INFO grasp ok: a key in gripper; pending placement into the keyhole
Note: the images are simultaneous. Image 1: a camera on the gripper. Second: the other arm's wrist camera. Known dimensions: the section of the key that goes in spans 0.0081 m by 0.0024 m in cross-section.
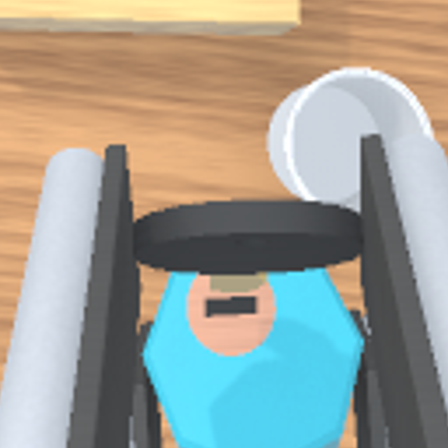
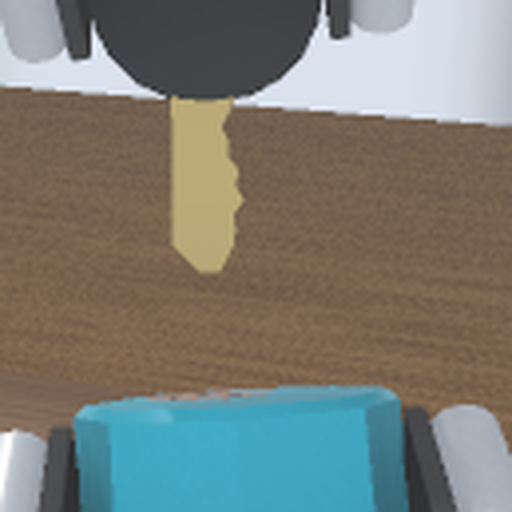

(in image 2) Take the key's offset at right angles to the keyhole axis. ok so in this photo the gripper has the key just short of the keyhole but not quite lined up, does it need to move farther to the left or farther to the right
farther to the left
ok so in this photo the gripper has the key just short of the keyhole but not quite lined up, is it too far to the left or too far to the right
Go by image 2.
too far to the right
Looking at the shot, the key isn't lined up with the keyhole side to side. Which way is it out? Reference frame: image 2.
Right
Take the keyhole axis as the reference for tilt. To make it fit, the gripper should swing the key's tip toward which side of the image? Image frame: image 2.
Right
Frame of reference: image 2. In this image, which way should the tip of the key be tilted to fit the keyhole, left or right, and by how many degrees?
Right, 3 degrees
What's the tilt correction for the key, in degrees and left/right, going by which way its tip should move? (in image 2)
3° right
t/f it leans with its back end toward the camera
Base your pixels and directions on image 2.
true
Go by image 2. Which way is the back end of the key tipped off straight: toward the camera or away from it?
The back end is tipped toward the camera.
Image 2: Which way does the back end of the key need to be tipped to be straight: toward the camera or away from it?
The back end needs to be tipped away from the camera.
